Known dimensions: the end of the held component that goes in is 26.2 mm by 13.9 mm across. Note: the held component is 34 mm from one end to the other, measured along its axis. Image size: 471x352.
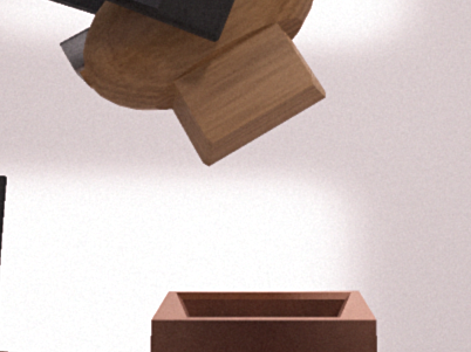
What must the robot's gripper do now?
Swing the held component's back end 30 degrees to the right and 15 degrees toward the viewer, pivoting on its leading end. Move the held component 2 mm away from the viewer. Then push it straight in.
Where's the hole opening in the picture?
(263, 304)
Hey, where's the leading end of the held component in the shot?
(265, 123)
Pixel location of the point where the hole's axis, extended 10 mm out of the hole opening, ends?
(263, 245)
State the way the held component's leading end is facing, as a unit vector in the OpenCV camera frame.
[0.51, 0.80, -0.31]
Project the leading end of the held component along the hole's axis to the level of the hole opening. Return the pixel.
(265, 307)
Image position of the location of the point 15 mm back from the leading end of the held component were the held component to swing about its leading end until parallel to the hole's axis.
(265, 38)
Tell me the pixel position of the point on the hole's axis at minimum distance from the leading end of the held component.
(263, 123)
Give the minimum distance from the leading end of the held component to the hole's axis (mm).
2 mm
